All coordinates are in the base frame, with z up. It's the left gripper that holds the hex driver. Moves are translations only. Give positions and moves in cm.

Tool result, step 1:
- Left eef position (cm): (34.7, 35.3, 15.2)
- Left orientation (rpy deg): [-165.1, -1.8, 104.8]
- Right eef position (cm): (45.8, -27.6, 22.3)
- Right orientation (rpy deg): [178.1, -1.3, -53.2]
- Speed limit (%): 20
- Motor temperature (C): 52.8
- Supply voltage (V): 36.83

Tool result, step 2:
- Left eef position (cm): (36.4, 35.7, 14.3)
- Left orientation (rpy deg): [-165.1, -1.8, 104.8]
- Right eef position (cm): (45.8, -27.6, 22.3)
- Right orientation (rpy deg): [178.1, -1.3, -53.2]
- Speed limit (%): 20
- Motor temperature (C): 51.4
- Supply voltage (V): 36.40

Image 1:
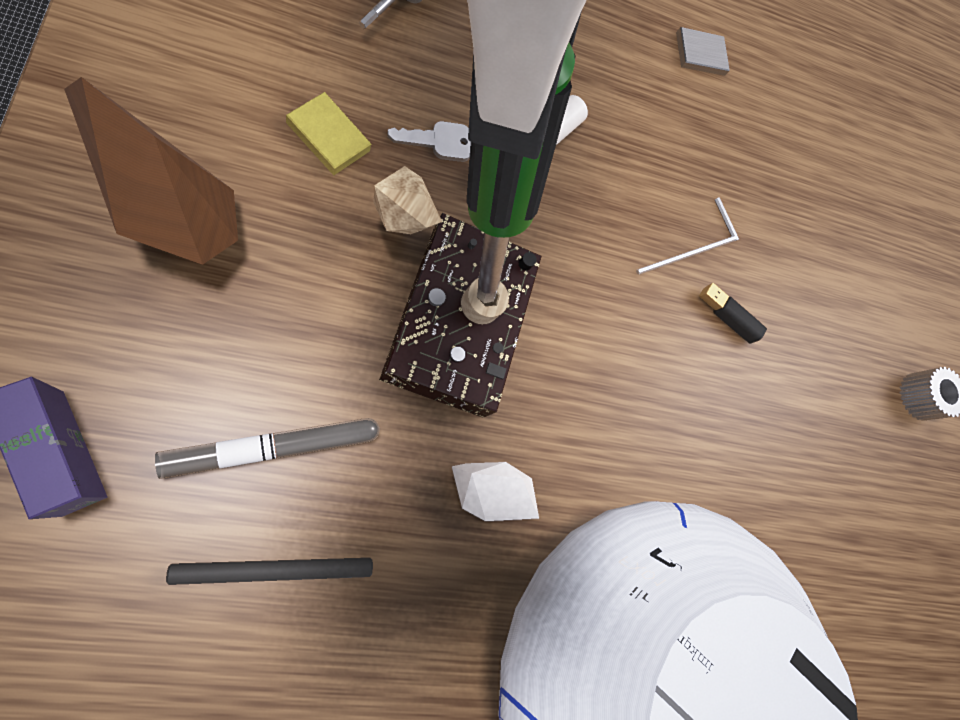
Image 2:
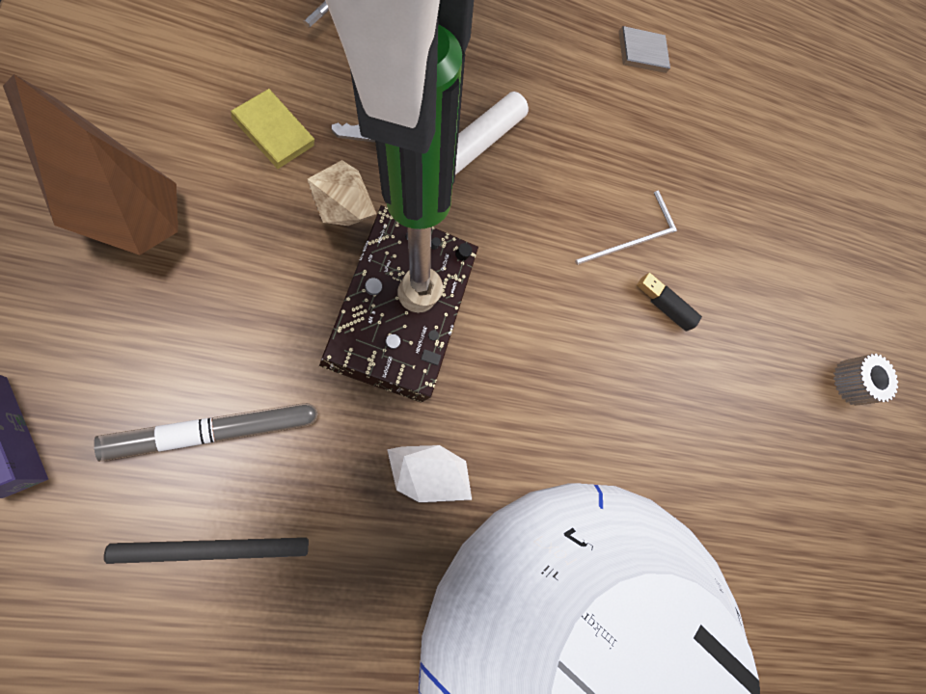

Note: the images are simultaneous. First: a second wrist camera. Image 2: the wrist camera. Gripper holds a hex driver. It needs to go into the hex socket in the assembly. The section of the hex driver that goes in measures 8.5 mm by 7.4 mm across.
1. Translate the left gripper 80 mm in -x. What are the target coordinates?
(28.4, 35.7, 14.3)

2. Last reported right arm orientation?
[178.1, -1.3, -53.2]

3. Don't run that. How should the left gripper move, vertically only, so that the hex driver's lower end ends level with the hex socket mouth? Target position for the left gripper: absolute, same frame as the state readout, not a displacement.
(36.4, 35.7, 14.0)

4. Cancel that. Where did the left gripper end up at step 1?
(34.7, 35.3, 15.2)
